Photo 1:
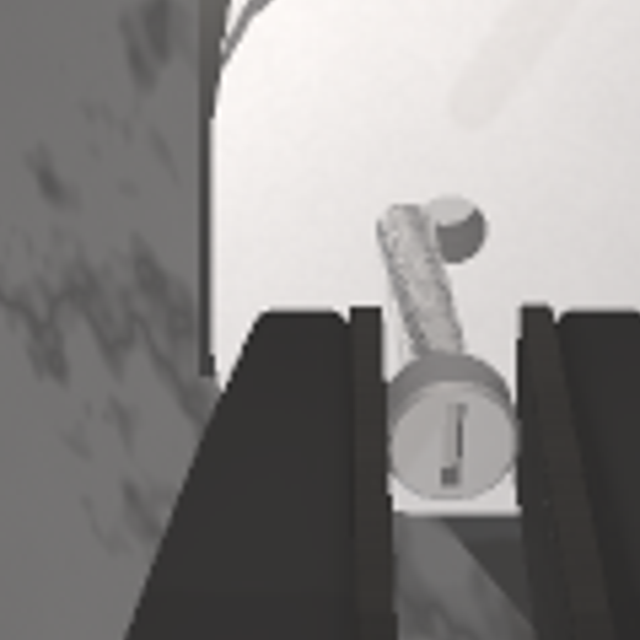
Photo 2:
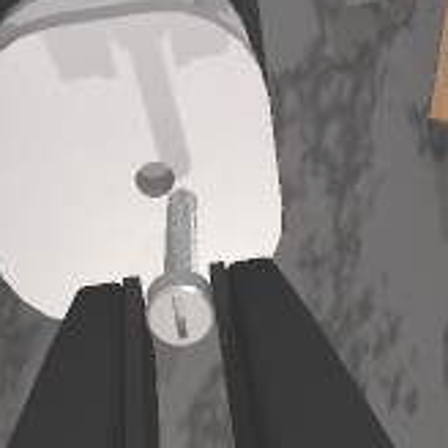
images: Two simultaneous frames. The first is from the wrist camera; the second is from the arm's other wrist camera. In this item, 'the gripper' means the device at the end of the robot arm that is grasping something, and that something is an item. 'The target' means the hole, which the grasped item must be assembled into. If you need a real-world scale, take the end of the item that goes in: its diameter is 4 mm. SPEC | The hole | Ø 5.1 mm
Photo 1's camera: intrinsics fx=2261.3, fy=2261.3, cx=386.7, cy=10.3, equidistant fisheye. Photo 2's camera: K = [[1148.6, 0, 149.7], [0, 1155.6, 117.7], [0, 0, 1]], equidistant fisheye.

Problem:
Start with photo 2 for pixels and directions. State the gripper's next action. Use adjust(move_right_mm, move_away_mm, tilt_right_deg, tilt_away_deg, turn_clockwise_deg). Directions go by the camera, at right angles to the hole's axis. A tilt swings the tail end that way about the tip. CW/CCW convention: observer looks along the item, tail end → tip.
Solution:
adjust(-3.3, -1.7, 3, 0, 0)
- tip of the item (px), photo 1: (405, 229)
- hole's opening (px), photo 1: (449, 230)
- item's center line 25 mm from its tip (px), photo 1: (444, 408)
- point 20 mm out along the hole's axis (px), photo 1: (464, 364)
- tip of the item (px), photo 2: (182, 201)
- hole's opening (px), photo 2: (155, 179)
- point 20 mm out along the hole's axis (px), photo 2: (159, 247)
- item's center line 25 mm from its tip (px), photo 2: (180, 297)
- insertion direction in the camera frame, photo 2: [-0.02, -0.34, 0.94]
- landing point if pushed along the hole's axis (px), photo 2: (180, 188)
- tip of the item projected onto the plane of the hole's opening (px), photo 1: (403, 204)

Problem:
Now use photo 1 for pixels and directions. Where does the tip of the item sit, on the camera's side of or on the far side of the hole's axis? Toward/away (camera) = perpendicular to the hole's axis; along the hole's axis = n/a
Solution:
camera's side

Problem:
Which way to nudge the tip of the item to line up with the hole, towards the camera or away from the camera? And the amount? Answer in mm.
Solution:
away, 2 mm
